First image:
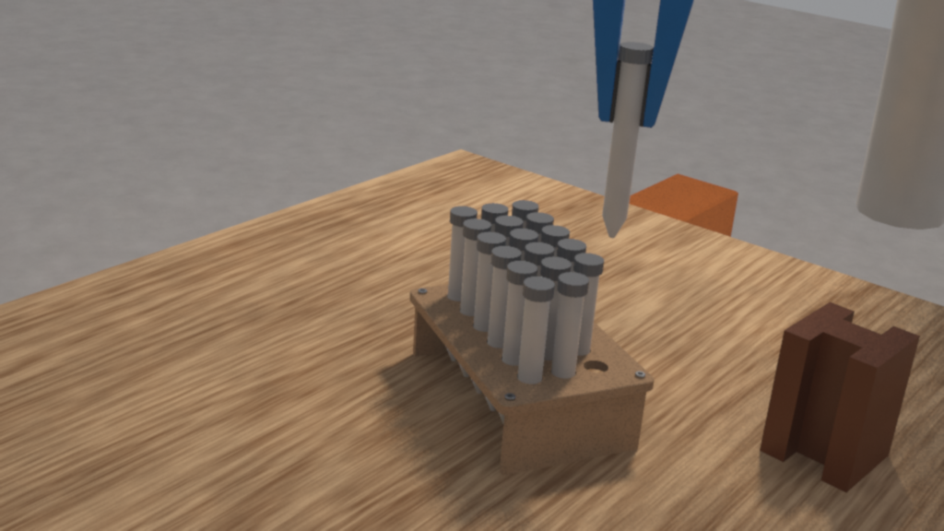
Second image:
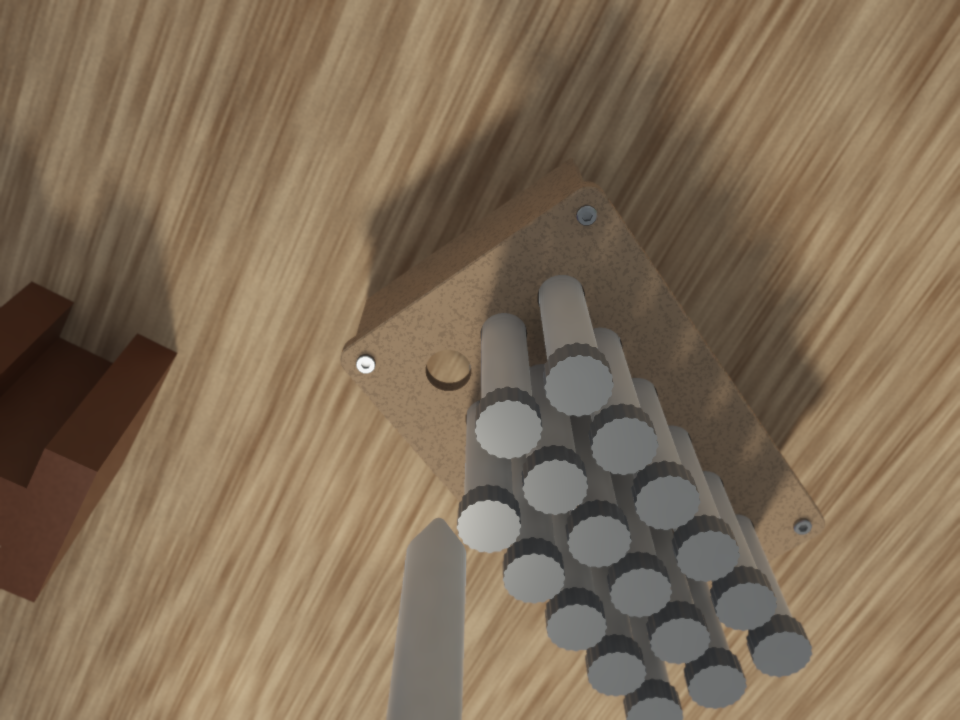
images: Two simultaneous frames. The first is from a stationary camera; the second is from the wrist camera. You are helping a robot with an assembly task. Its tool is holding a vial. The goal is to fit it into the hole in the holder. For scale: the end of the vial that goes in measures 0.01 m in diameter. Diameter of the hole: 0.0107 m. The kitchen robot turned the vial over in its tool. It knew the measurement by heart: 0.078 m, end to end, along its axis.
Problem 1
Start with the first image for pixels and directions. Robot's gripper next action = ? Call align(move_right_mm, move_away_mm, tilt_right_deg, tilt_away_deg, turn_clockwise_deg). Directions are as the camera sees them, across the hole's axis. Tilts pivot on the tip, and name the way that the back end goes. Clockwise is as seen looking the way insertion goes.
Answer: align(0.2, -0.1, 0, 0, 0)

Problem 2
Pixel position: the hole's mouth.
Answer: [595, 366]

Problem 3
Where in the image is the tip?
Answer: [611, 236]

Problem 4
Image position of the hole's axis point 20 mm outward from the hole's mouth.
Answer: [601, 324]

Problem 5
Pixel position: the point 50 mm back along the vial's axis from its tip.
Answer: [627, 117]

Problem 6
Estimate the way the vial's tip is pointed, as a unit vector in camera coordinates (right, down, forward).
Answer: [-0.07, 0.91, 0.42]

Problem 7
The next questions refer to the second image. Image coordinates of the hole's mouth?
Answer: [448, 370]

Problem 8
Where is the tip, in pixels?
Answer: [438, 523]

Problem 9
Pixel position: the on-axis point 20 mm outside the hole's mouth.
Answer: [445, 412]

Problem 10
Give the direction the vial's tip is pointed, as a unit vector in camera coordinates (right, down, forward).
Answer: [0.00, -0.43, 0.90]

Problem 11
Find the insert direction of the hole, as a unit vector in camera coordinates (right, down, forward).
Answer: [0.00, -0.43, 0.90]

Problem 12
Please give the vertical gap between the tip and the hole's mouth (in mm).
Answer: 59.9 mm

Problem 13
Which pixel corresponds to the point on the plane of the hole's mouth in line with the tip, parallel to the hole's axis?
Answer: [449, 371]

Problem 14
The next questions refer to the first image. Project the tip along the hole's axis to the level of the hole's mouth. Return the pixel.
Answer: [595, 366]
